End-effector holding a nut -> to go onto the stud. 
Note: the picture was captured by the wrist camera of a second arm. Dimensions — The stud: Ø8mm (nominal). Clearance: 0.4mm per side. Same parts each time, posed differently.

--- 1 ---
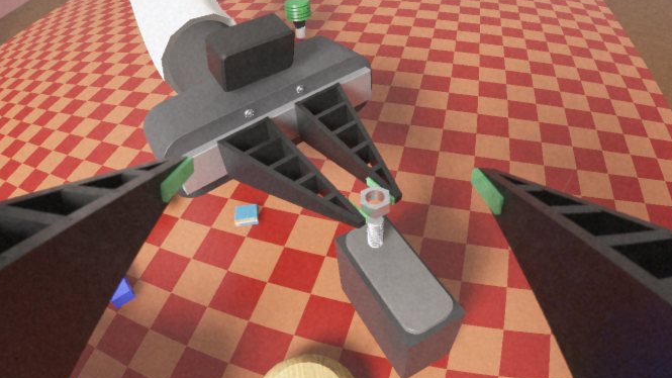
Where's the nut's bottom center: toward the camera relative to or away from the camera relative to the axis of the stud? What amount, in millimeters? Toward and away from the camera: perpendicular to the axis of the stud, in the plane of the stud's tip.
0 mm
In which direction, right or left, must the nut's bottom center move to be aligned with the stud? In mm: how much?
0 mm
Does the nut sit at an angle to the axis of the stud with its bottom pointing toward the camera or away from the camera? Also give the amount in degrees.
0.0°
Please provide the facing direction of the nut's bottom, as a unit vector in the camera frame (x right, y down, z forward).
[0.07, 0.78, 0.62]
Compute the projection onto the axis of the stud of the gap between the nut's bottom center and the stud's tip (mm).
9 mm

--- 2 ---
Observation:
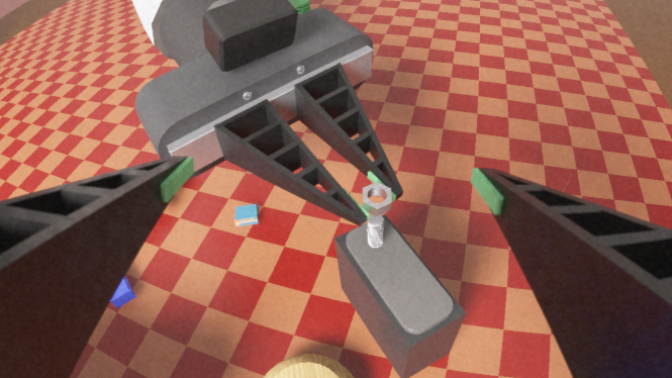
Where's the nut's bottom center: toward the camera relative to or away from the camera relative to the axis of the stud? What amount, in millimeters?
away, 2 mm
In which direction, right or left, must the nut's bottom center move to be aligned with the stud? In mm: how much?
0 mm
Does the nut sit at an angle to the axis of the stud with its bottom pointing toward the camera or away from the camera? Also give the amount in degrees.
away, 8.1°
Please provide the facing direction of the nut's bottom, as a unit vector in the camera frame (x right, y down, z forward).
[0.00, 0.69, 0.73]
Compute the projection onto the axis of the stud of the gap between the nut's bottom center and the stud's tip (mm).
10 mm

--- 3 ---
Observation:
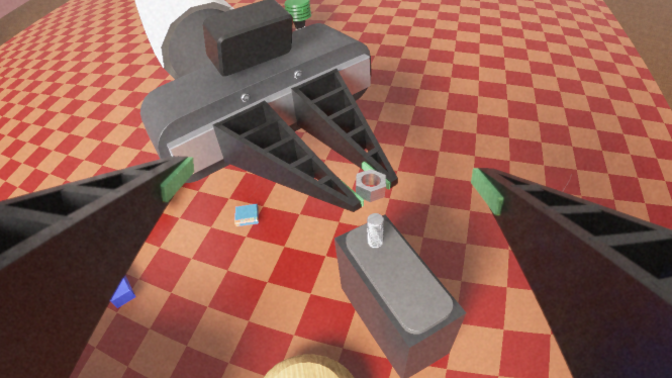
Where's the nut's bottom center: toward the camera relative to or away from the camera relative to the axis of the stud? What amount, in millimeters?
away, 2 mm
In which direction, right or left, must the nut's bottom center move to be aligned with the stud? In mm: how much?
right, 2 mm
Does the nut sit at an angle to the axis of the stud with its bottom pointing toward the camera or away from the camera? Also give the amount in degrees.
toward, 3.9°
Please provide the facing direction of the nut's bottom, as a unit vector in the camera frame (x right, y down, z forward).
[-0.01, 0.82, 0.57]
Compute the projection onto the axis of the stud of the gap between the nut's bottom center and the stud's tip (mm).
17 mm
